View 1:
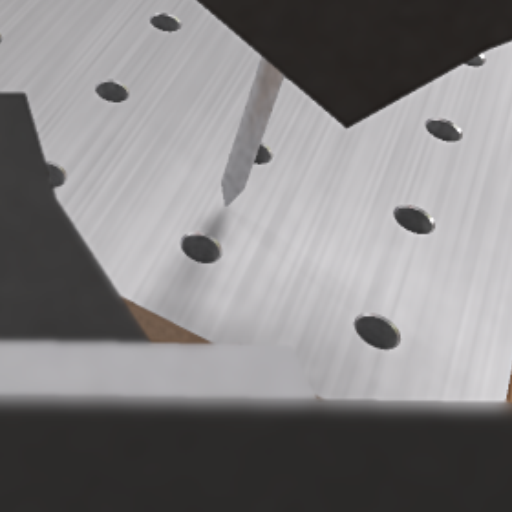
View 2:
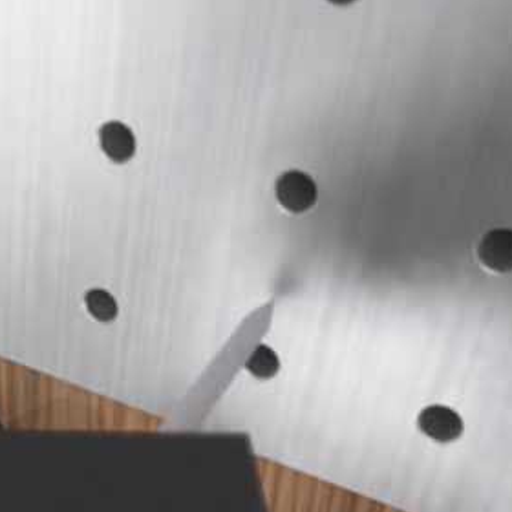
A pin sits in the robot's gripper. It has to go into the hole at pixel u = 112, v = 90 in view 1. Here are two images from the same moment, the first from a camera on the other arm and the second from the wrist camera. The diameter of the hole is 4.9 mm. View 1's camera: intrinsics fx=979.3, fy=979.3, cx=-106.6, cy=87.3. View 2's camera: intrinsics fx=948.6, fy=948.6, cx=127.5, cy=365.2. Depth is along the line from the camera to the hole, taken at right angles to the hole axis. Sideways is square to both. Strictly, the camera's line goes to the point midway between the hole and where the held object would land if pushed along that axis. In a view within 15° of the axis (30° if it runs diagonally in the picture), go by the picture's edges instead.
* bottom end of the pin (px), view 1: (226, 204)
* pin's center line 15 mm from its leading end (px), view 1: (250, 133)
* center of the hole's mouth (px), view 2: (116, 142)
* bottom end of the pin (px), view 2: (273, 301)
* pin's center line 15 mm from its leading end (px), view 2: (220, 372)
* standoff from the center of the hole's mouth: 0.5 mm
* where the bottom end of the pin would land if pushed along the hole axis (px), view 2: (274, 299)
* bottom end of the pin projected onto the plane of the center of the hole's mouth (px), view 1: (225, 207)
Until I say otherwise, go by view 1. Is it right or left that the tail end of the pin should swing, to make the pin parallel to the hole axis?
right
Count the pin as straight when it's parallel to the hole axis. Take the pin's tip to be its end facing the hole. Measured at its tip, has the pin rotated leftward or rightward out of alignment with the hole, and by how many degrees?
Rightward, 3°
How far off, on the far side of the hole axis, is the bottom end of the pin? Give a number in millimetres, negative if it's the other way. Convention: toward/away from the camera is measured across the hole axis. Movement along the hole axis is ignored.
-17.4
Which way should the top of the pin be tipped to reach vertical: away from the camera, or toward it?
away
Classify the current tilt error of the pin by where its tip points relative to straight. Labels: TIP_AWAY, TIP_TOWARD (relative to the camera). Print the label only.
TIP_AWAY
